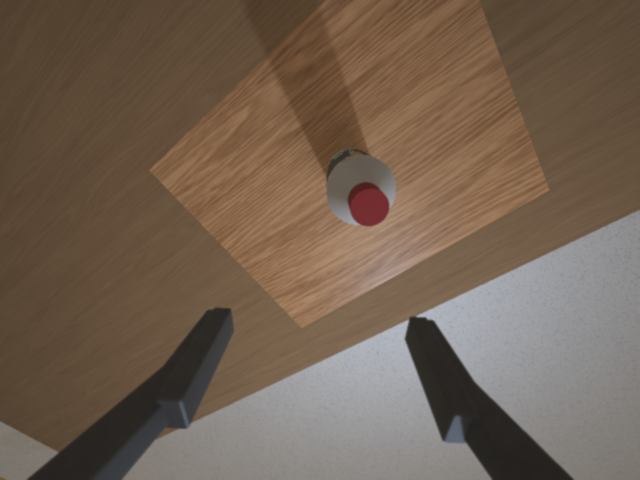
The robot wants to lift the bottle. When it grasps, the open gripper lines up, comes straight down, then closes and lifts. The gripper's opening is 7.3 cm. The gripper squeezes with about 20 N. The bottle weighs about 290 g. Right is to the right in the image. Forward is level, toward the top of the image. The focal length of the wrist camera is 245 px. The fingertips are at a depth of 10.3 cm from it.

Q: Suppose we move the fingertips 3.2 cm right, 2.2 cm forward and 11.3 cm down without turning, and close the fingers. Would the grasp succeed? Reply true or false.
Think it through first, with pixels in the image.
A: Open fingertips: (318, 200) and (409, 204)
Their height above the table: 14.4 cm
Way in: clear.
The fingers overlap it by 2.2 cm from their tips.
Width at the pads: 2.7 cm
Once gripped, the pads press on it head-on.
Weight: about 290 g
Center of mass: (355, 182), 0.2 cm horizontally from the middle of where it's gripped
The pads can hold that.
Answer: true

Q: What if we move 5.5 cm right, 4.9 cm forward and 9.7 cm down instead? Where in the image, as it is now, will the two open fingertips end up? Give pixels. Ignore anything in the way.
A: (350, 169) and (456, 173)

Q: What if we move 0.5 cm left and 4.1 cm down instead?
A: (248, 270) and (375, 275)

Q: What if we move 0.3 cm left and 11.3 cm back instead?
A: (254, 465) and (374, 471)

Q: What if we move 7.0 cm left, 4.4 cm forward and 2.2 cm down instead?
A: (78, 203) and (244, 209)
